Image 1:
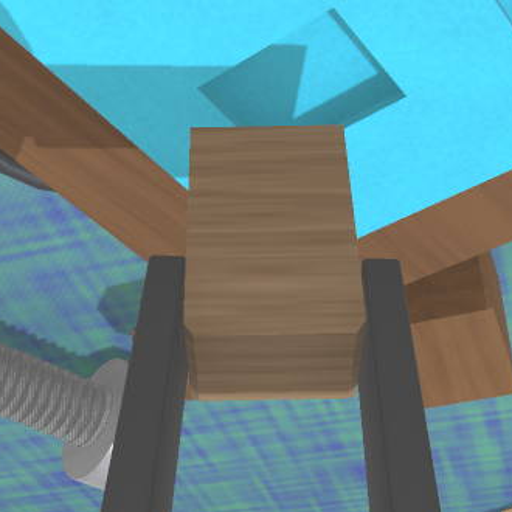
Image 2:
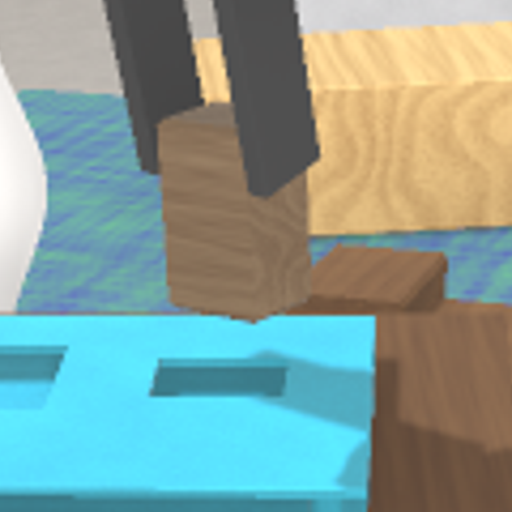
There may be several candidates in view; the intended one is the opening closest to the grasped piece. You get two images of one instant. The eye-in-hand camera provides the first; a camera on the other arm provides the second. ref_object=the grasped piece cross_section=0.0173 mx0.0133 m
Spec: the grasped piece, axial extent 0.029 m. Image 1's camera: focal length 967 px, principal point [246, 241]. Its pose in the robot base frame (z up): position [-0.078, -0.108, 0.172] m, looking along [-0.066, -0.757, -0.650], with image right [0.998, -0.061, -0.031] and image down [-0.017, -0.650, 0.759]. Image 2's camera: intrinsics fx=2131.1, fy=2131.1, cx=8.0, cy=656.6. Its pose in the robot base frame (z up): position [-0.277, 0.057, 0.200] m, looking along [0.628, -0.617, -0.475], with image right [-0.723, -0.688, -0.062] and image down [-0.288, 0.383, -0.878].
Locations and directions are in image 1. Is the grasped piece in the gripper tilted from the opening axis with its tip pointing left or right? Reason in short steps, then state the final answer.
Tip at [266, 162]
20 mm back along its center line: [271, 296]
If it were straight, that would be at [263, 297]
The difference has a component of 8.5 px right
At about 9.53 px/mm, that's 8.5 / 9.53 = 0.9 mm
Its tail end leans asin(0.9 / 20) = 3° that way, so its tip points left
=> left
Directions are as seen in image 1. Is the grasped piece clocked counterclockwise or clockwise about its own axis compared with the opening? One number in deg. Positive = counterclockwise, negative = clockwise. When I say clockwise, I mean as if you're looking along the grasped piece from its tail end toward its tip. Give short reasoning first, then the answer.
Across its tip, its midline runs from [201, 164] to [331, 161]
Matched to the opening, that would run from [215, 191] to [320, 132]
So it's rolled about 37° clockwise
=> -37
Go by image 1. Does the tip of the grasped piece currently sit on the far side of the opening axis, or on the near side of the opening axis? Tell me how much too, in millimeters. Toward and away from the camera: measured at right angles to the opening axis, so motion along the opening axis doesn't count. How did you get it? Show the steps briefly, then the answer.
Image 1: tip at [266, 162], opening at [301, 92]
Image 2: tip at [240, 305], opening at [219, 376]
Let g be the gap along the axis, d the offset away from image 1's camera, and s the offset to the right in image 1
s ≈ -4.2 mm
In image 1 it looks 8.2 mm out along the axis: 0.65 g + 0.76 d + 0.02 s = 8.2
In image 2 it looks 10.7 mm out along the axis: 0.93 g + 0.27 d + 0.24 s = 10.7
Solving: g = 12.5 mm, d = 0.2 mm
=> far side, 0.2 mm
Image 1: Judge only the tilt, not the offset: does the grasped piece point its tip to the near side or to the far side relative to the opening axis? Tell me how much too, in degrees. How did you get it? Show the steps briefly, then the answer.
If it were straight, the grasped piece would be seen about 45° from end-on
It's seen about 44° from end-on
Its tail end leans 45 - 44 = 1° to the near side, so its tip points to the far side
=> far side, 1 degree
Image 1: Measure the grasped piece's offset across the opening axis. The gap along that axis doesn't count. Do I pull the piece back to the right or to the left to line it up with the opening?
right
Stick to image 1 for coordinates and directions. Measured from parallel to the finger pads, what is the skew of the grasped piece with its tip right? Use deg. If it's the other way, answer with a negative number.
-2
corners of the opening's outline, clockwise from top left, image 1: [196, 88], [333, 7], [406, 96], [274, 164]
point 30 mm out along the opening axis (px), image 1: [303, 278]
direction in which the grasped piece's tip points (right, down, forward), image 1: [-0.01, -0.75, 0.66]
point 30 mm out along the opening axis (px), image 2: [216, 188]
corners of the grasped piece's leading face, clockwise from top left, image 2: [177, 307], [226, 287], [303, 302], [254, 323]
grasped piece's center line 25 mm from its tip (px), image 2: [231, 141]
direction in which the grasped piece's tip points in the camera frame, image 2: [0.10, 0.89, 0.45]
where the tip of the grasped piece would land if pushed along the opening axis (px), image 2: [241, 382]
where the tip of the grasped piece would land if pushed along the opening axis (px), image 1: [268, 93]
